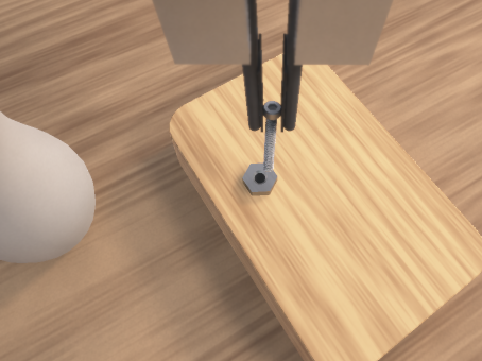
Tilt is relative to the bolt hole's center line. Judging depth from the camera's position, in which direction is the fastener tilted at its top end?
Away from the camera's position
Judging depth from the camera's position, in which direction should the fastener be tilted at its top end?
Toward the camera's position
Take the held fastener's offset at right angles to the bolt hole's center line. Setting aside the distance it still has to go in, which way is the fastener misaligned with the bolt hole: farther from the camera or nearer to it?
Nearer
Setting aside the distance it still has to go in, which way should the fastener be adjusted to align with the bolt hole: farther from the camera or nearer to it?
Farther
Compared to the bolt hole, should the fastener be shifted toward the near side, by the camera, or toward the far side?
Toward the far side, 2.6 mm.
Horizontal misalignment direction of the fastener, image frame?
right
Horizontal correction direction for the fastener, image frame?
left
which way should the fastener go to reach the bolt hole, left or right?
left
